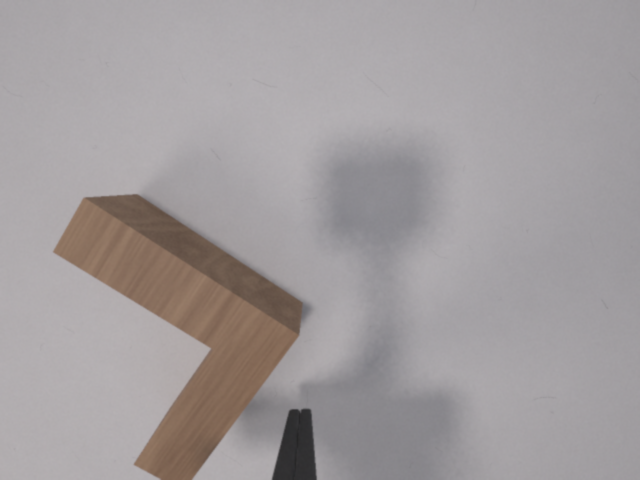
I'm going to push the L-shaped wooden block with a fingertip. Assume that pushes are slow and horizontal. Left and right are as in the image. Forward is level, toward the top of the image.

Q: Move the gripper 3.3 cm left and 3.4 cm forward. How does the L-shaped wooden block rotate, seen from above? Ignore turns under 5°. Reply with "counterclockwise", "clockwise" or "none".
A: none
